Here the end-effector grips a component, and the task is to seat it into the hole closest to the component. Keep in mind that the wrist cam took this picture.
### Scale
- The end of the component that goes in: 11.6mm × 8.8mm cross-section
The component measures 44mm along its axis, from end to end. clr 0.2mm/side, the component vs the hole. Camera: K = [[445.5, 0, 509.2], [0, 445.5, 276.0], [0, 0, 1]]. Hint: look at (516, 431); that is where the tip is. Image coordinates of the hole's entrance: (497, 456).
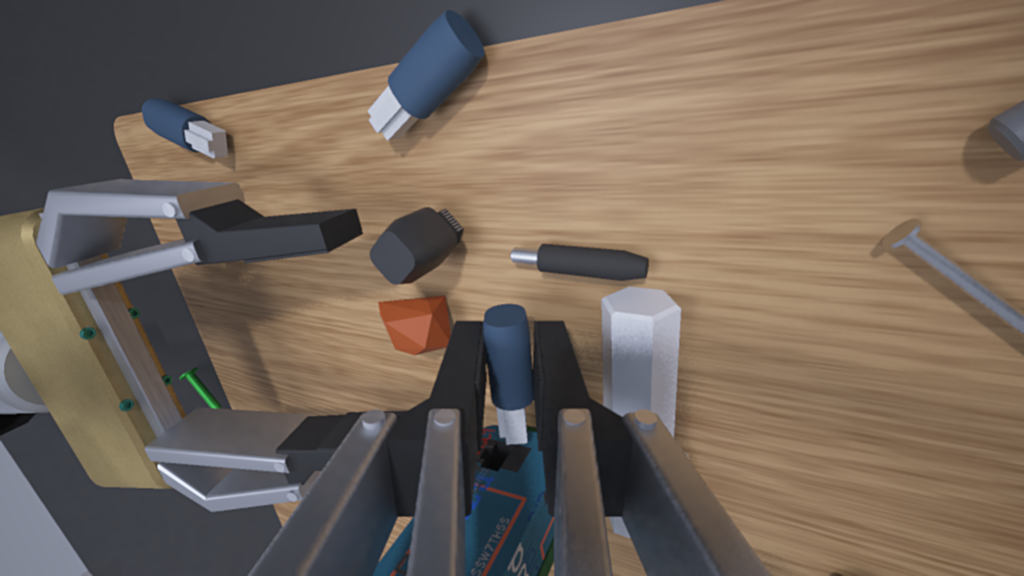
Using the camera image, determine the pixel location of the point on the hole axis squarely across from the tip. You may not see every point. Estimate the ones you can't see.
(493, 440)

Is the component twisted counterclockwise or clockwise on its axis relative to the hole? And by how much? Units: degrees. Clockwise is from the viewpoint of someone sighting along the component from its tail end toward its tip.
counterclockwise, 27 degrees

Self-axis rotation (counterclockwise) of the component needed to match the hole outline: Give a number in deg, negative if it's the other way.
-27

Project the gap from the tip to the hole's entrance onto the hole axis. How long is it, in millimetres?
6.7 mm

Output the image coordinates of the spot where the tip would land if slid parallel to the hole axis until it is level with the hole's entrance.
(520, 447)

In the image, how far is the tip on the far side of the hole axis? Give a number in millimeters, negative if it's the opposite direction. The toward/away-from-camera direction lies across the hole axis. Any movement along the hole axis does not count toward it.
1.2

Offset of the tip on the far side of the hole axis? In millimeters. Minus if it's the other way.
1.2

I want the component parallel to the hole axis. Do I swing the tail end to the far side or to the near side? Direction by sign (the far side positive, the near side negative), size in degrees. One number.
2

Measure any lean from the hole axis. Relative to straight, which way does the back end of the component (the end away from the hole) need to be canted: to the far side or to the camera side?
Far side

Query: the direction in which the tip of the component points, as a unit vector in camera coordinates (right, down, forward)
[0.09, 0.92, 0.37]
